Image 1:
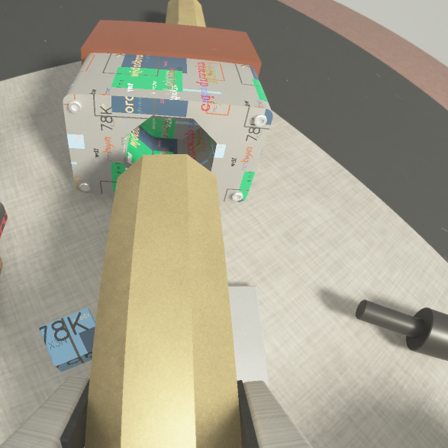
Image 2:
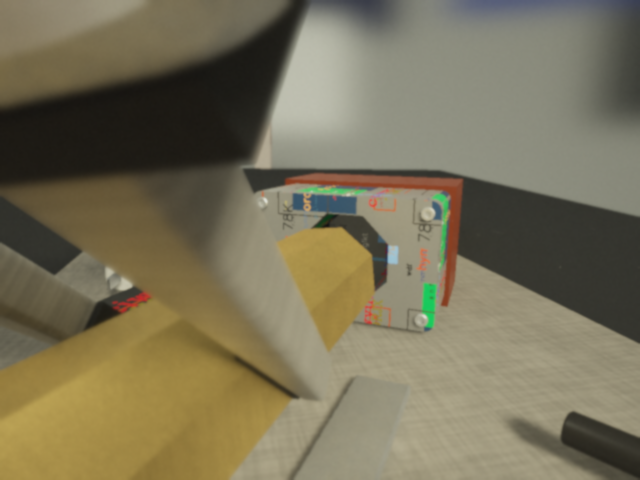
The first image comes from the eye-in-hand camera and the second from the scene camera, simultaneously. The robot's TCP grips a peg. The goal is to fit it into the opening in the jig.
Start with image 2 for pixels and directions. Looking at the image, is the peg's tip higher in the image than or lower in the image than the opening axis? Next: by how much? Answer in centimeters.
0.15 cm lower
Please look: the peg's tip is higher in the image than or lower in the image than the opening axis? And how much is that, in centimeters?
0.15 cm lower
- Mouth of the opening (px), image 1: (169, 154)
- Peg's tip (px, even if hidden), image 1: (167, 188)
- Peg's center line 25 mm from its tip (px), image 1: (166, 238)
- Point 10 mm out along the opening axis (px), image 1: (168, 169)
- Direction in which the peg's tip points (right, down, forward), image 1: [-0.03, -0.69, 0.73]
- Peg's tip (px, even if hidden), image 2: (328, 273)
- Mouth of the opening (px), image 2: (343, 258)
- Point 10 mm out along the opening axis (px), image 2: (336, 264)
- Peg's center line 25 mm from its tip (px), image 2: (305, 291)
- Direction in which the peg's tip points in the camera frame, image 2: [0.36, -0.20, 0.91]
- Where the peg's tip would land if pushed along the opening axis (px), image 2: (343, 262)
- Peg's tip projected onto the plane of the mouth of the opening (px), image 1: (168, 157)
